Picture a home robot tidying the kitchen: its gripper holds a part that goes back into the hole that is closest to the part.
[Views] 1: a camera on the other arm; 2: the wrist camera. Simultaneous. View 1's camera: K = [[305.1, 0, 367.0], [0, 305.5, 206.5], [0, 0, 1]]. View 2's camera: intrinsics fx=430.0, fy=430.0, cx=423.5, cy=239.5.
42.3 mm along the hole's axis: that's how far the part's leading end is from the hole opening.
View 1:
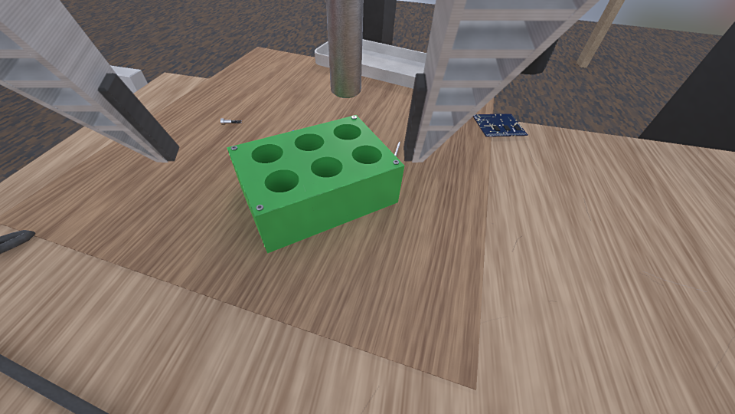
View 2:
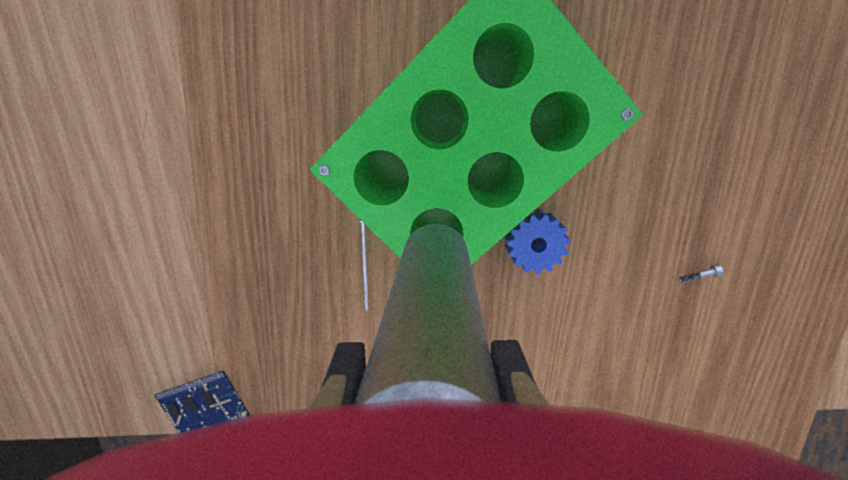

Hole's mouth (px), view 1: [347, 131]
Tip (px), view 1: [345, 91]
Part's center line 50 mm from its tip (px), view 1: [345, 26]
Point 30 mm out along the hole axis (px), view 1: [347, 102]
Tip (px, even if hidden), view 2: [435, 254]
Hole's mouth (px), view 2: [436, 234]
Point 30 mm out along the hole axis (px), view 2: [436, 253]
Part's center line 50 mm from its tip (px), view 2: [433, 303]
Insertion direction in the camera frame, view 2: [0.04, -0.29, 0.96]
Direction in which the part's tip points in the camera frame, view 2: [0.04, -0.25, 0.97]
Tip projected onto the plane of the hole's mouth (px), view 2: [436, 226]
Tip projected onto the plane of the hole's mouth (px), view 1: [346, 134]

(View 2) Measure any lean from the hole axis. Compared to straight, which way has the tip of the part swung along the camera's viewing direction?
Away from the camera

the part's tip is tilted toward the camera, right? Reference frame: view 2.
no

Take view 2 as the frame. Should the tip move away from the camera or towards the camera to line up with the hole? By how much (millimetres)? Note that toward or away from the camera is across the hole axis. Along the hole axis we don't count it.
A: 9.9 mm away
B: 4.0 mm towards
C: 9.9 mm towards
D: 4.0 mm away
D

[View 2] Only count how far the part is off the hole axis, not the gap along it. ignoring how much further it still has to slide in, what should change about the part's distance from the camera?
make it farther

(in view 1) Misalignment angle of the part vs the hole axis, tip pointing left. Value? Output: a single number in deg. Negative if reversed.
-1
